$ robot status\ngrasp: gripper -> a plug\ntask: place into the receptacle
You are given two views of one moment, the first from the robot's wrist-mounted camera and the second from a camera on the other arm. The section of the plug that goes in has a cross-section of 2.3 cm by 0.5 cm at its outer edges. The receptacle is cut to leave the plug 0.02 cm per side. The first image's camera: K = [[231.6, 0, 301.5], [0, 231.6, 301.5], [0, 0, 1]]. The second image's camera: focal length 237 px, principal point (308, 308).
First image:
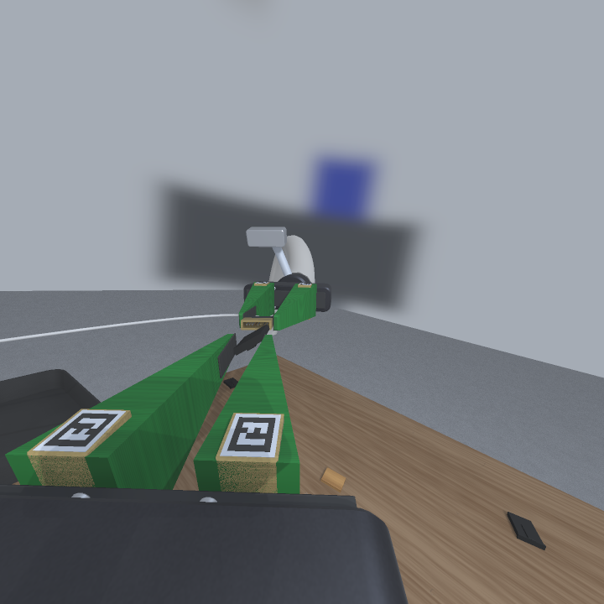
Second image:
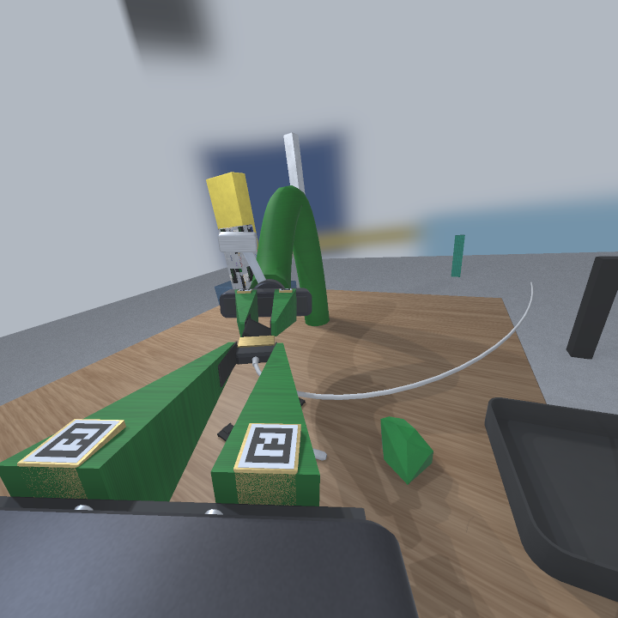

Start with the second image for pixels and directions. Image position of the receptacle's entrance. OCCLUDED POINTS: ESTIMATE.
(257, 341)
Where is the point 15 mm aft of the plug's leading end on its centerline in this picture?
(257, 332)
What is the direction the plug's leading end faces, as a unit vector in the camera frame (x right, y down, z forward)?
[0.10, 0.36, -0.93]
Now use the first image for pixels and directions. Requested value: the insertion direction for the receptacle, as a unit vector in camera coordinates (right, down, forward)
[-0.02, -0.10, 0.99]
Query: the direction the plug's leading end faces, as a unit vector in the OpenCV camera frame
[0.02, -0.16, 0.99]
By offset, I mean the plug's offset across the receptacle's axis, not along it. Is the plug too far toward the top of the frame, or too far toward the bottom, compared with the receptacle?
Too far toward the bottom
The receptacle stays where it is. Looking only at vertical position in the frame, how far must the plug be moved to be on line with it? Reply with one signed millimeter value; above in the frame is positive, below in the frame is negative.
+4.7 mm
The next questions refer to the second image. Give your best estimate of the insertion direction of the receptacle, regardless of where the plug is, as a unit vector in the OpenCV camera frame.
[0.14, 0.41, -0.90]
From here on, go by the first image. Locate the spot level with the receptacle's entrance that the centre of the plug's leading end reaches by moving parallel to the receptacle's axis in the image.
(258, 330)
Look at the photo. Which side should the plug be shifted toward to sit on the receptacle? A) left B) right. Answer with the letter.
A
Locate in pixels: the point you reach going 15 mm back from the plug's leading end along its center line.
(252, 338)
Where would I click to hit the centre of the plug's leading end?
(257, 332)
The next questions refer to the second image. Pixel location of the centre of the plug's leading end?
(255, 340)
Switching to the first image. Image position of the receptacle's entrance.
(256, 325)
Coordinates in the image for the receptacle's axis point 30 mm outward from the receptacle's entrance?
(248, 333)
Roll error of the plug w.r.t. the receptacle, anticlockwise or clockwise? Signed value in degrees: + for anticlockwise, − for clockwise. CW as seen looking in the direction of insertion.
31
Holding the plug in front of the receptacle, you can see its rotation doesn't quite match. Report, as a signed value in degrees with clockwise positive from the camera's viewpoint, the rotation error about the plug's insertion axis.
-31 degrees
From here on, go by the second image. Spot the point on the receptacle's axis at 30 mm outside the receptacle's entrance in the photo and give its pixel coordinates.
(259, 323)
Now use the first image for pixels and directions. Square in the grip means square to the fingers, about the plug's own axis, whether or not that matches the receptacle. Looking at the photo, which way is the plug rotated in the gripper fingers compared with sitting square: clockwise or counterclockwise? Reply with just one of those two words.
counterclockwise
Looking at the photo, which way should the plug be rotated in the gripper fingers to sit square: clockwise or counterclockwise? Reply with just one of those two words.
clockwise
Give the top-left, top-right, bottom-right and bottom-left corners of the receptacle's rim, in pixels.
(242, 322), (269, 322), (269, 328), (242, 328)
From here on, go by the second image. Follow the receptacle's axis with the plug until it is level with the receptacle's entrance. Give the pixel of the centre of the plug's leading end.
(254, 346)
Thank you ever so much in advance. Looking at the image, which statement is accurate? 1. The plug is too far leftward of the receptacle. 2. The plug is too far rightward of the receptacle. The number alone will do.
1
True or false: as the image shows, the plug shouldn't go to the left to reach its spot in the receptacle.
True
